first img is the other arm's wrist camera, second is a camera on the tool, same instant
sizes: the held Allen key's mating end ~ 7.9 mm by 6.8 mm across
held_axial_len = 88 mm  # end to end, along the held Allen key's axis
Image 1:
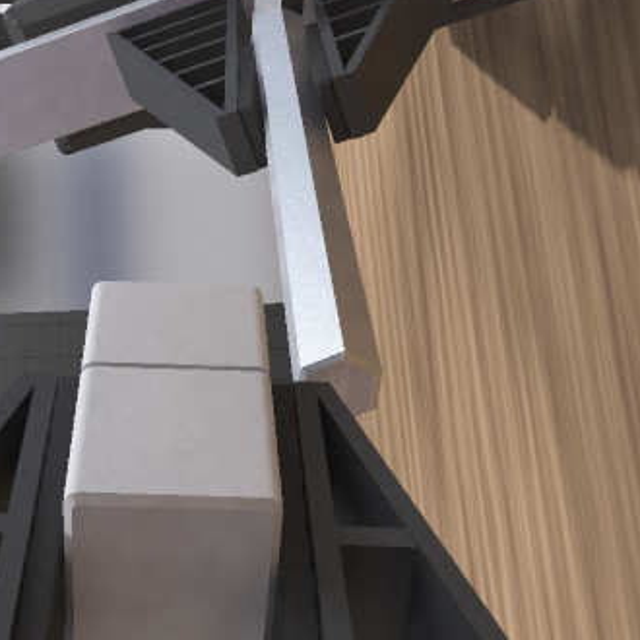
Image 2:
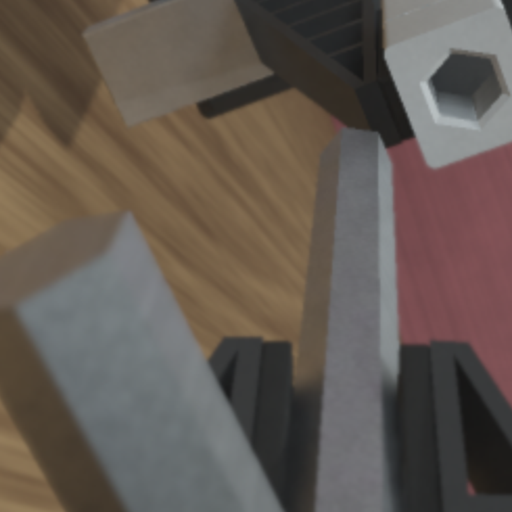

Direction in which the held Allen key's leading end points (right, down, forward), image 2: [0.04, -0.34, 0.94]
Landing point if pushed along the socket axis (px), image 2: (355,156)
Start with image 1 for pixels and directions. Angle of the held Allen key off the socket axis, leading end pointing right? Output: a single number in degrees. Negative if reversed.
0
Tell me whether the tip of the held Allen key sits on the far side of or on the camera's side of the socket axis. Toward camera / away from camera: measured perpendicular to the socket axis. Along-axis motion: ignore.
Far side
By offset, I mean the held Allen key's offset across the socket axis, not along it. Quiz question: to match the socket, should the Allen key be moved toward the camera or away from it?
Toward it
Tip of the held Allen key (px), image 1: (339,391)
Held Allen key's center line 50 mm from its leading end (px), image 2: (347,400)
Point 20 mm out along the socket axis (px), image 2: (481,156)
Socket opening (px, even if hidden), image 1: (175,358)
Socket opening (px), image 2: (465,89)
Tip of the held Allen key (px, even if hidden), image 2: (355,157)
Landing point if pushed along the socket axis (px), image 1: (339,392)
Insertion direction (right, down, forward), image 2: [0.03, -0.35, 0.94]
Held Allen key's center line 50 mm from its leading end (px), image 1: (294,125)
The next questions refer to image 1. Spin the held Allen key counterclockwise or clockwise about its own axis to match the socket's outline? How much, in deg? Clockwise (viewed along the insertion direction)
Clockwise, 1°
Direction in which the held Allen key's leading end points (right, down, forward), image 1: [-0.02, 0.48, -0.88]
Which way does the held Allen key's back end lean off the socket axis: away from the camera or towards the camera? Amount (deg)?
Towards, 1°
